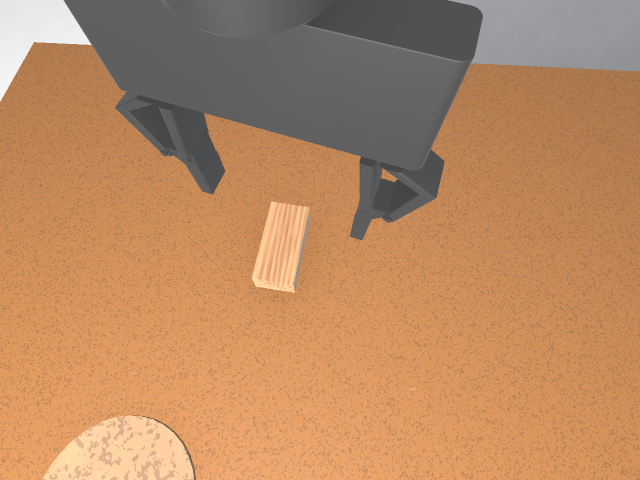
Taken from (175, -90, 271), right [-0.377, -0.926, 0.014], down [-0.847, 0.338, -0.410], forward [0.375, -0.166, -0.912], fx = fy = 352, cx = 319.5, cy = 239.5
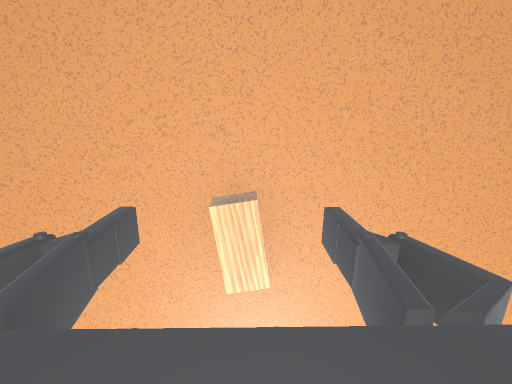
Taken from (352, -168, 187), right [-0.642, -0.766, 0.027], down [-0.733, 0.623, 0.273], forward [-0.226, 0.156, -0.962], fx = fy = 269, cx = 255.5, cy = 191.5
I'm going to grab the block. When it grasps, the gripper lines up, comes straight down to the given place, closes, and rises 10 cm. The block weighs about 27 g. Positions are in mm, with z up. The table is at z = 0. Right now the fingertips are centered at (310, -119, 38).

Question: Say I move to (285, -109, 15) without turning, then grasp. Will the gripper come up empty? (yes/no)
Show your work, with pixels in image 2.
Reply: Open fingertips: (167, 247) and (323, 246)
Their height above the table: 15 mm
Way in: clear.
The fingers overlap it by 6 mm from their tips.
Width at the pads: 34 mm
Once gripped, the pads press on it head-on.
Weight: about 27 g
Center of mass: (241, 242), 1 mm horizontally from the middle of where it's gripped
The pads can hold that.
Answer: no
